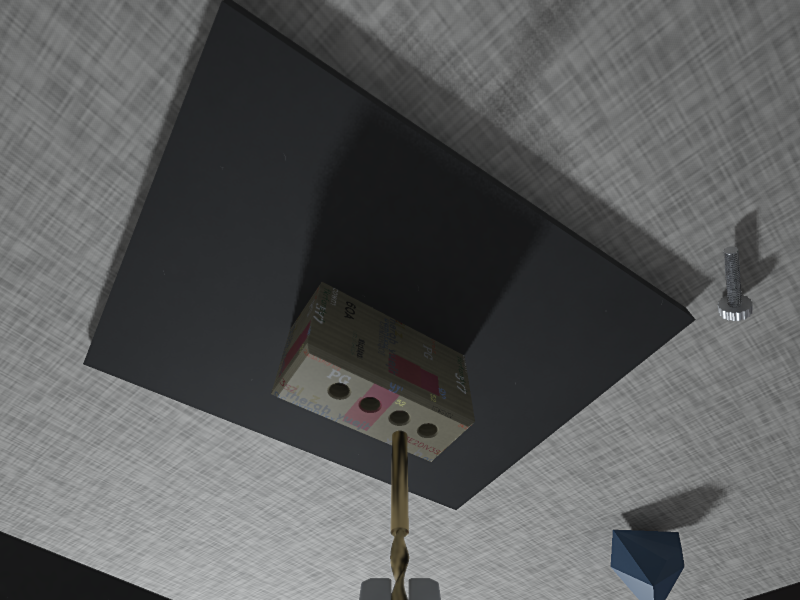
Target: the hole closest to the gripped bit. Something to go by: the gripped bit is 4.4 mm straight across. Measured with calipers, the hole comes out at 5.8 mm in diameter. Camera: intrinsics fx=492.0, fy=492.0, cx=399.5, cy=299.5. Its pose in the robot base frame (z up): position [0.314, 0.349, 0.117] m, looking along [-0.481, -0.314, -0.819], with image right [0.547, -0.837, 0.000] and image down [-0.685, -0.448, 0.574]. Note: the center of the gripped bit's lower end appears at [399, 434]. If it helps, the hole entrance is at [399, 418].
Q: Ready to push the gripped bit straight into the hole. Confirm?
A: Yes. It's lined up and straight, so slide it straight in.
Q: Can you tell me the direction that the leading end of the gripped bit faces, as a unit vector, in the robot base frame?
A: [0.00, 0.00, -1.00]
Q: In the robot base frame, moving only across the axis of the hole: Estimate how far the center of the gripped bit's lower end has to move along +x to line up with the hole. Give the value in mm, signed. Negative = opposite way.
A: 0
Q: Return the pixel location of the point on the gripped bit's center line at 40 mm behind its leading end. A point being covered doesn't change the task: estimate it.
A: [399, 580]
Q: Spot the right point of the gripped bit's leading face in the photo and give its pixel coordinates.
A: [405, 434]
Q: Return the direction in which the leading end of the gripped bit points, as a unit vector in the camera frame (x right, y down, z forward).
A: [0.00, -0.57, 0.82]
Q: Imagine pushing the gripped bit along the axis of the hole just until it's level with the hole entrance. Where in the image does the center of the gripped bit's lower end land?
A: [399, 417]
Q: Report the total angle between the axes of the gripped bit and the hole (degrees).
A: 0 degrees
